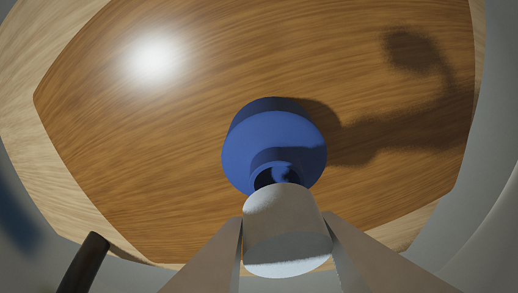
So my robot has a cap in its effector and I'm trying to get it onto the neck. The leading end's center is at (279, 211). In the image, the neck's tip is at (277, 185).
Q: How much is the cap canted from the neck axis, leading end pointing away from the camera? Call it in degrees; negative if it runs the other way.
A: +1.4
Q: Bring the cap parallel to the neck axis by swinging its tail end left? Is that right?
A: yes
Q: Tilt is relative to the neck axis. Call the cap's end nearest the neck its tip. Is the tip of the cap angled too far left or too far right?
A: Too far left
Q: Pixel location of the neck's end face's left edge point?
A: (250, 187)
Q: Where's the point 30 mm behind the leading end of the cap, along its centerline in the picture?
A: (289, 259)
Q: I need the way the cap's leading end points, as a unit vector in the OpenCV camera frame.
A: [-0.06, -0.45, 0.89]
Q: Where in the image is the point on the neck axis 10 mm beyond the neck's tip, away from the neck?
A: (278, 196)
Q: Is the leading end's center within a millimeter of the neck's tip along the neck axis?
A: no
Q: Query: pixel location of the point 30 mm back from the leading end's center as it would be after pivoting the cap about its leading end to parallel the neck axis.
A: (284, 260)
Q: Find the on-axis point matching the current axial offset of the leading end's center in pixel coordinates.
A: (279, 209)
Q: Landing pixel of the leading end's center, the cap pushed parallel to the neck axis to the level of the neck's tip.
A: (277, 187)
